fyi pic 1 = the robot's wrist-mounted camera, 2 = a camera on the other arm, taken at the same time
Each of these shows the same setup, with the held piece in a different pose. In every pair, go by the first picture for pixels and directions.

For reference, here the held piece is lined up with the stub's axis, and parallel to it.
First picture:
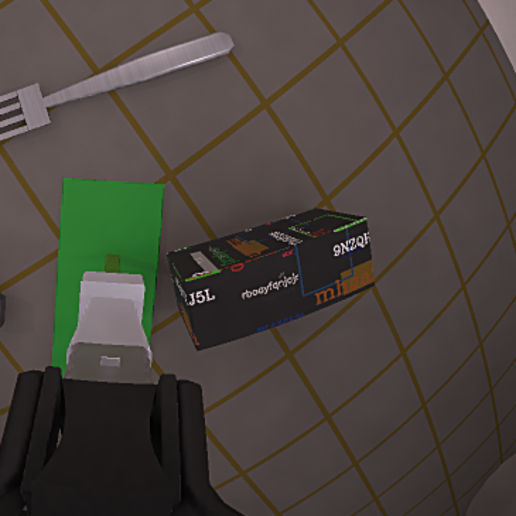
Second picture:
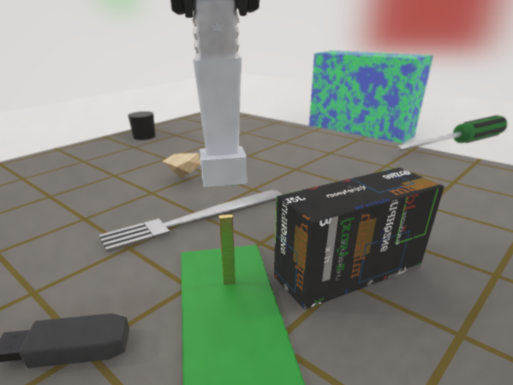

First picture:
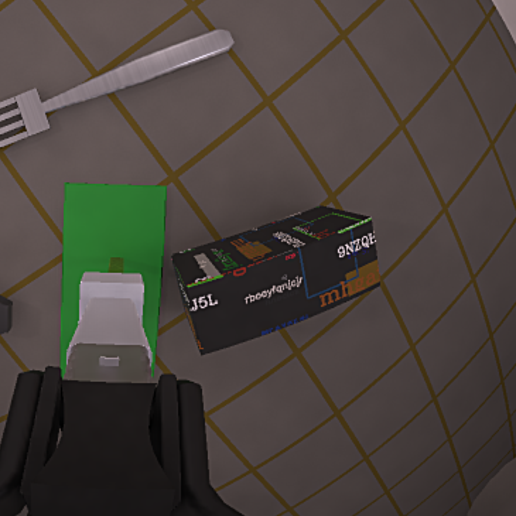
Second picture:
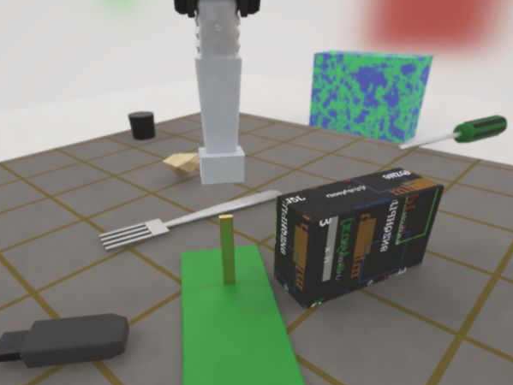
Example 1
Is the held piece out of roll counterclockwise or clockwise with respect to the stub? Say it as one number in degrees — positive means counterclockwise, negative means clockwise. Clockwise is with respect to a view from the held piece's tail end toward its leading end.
0

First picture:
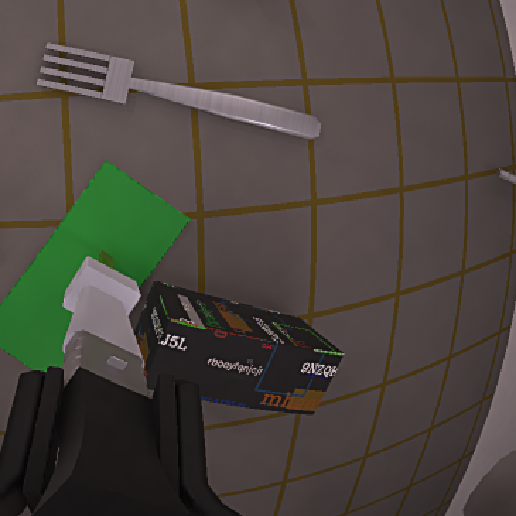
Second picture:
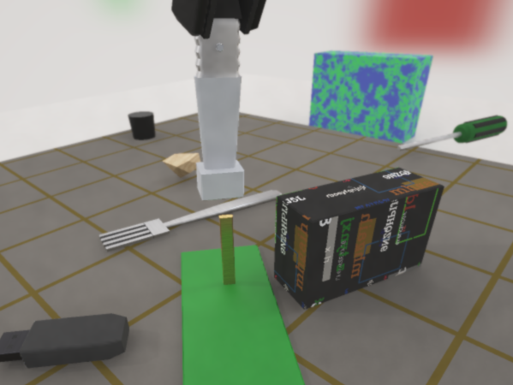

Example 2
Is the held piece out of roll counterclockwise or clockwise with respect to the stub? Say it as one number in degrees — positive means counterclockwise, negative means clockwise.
6

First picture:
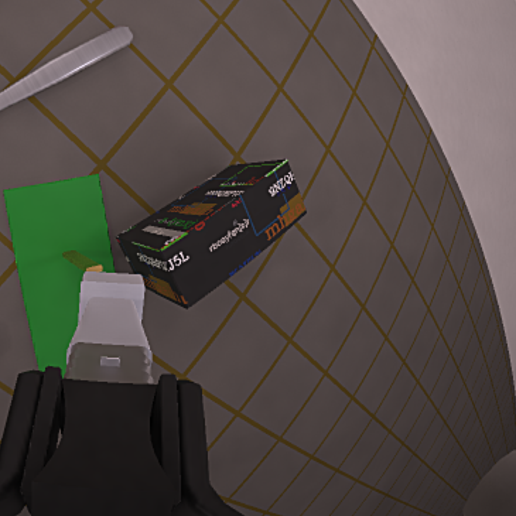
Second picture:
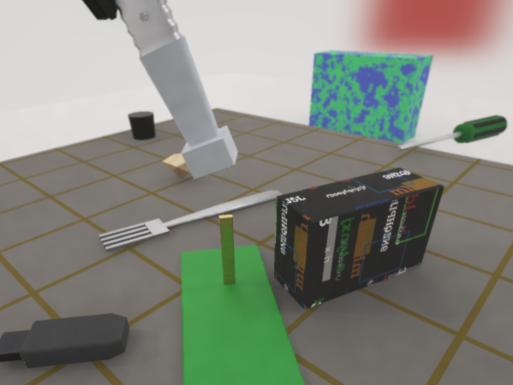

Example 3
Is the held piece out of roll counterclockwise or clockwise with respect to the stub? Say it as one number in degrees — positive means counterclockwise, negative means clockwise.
-13
